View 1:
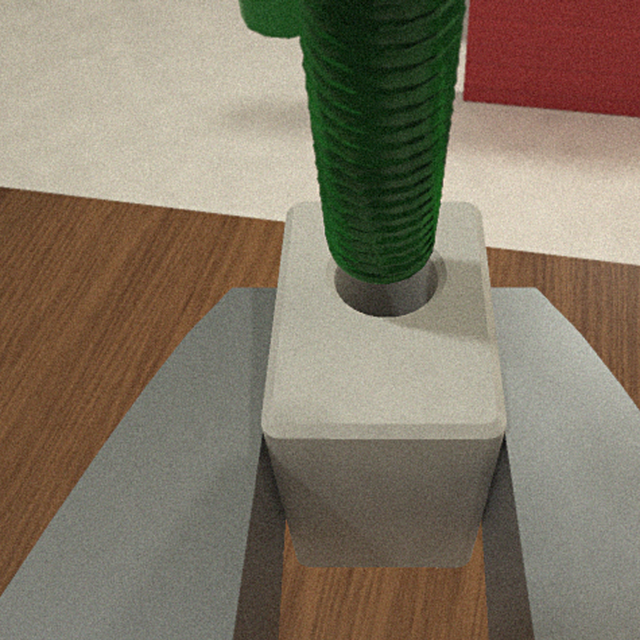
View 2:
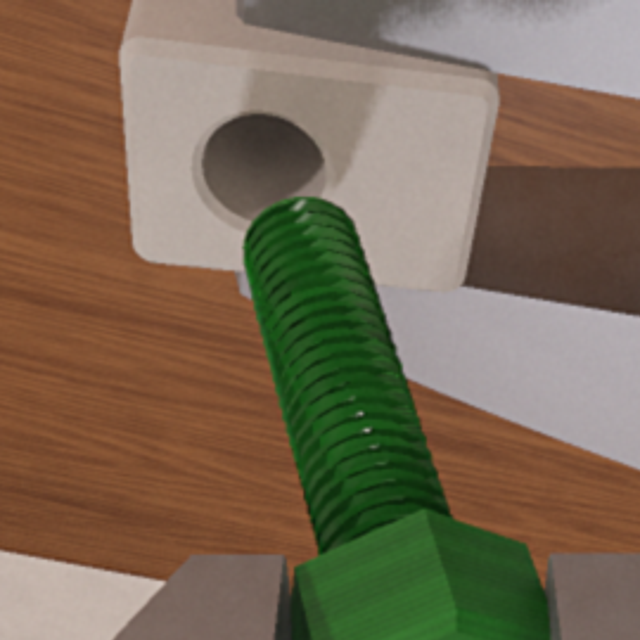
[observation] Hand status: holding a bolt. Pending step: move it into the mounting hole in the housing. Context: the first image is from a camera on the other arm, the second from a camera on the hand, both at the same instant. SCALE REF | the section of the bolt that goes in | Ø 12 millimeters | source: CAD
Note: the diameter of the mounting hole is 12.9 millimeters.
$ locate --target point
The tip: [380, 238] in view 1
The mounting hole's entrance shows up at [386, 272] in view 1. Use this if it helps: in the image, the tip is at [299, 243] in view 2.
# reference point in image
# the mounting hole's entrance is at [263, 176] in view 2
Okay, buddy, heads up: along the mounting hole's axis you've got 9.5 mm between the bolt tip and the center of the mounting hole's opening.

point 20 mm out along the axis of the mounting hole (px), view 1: [386, 132]
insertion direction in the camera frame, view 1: [0.00, 0.59, 0.80]
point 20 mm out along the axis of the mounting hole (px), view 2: [249, 304]
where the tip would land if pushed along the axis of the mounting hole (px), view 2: [303, 186]
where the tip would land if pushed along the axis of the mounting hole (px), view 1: [381, 297]

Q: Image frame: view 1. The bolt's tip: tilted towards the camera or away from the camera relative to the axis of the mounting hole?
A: away

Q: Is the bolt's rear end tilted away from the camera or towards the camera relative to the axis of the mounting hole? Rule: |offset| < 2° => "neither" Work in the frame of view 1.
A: towards

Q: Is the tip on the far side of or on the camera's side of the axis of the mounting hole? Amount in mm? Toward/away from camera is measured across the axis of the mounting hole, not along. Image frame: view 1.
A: 4.2 mm to the camera's side

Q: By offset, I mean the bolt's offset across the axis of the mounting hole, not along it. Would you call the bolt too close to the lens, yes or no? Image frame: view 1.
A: Yes

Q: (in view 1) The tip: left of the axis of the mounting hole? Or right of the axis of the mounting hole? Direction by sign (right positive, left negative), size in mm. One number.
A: -0.6

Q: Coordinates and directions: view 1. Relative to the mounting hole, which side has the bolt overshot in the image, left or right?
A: Left

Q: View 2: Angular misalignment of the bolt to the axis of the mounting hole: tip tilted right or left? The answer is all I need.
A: left

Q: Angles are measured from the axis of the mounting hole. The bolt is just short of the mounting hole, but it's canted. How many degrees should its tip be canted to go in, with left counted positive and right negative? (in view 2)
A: -14°

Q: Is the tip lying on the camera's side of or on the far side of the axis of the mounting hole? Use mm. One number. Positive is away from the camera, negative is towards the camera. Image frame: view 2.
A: 0.4
